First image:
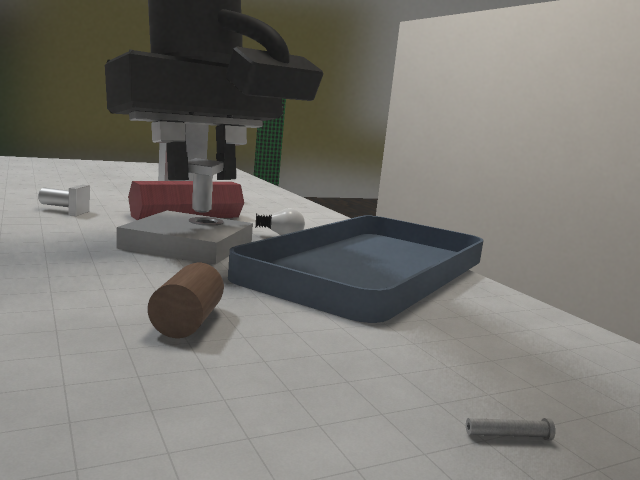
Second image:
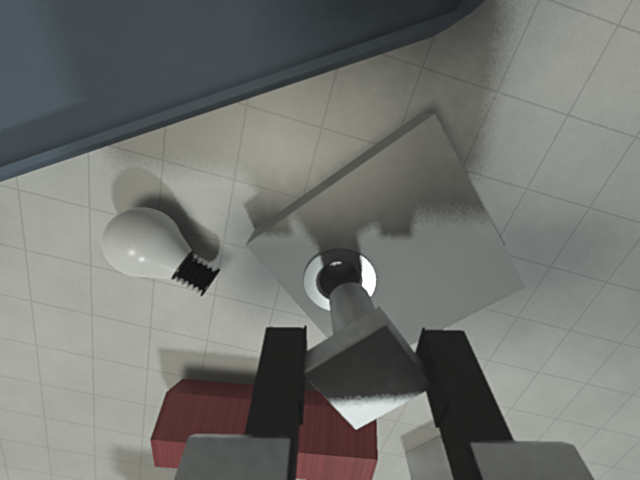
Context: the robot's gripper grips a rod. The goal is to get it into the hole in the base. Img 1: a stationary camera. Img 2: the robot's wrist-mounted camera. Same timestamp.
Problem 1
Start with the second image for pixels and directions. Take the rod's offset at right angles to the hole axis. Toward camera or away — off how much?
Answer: 3 mm away from the camera.
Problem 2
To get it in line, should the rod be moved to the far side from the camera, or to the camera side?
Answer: To the camera side, 3 mm.
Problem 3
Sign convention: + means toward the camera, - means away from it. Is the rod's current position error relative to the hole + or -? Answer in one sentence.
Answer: The error is -.
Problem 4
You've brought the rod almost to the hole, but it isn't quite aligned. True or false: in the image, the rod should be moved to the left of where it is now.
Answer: True
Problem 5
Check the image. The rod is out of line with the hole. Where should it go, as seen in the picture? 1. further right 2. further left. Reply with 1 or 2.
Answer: 2
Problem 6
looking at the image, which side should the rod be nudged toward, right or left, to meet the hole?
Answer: left
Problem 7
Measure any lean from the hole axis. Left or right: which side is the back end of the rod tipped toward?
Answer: Right
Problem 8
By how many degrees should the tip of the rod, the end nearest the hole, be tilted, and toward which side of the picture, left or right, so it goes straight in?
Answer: 4° to the right
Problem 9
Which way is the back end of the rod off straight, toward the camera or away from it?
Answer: Toward the camera, by 3°.
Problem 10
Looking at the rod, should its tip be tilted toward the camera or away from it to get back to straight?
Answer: toward
